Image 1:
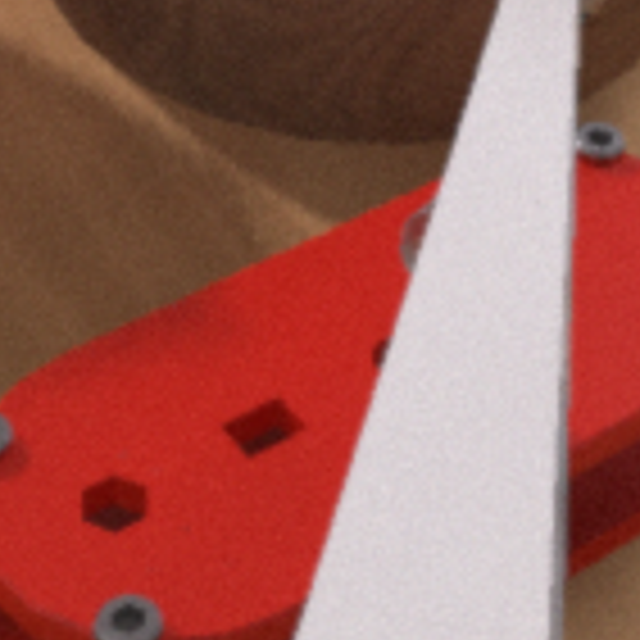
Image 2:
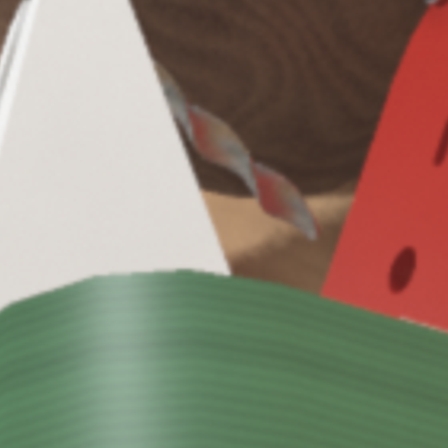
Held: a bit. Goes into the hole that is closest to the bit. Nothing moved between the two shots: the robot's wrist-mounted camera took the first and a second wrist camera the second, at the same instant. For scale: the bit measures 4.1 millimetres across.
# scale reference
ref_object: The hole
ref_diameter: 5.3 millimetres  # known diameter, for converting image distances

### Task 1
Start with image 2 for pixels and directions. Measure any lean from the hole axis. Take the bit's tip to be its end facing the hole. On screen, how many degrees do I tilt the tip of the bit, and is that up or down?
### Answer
16°, up
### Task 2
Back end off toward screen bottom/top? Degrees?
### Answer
Toward screen top, 16°
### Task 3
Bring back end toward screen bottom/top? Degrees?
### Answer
Toward screen bottom, 16°
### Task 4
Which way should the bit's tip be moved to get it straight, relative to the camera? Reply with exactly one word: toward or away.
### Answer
toward
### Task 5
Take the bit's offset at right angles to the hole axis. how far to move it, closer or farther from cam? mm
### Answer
closer, 0.9 mm
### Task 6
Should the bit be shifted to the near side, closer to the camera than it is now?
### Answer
Yes
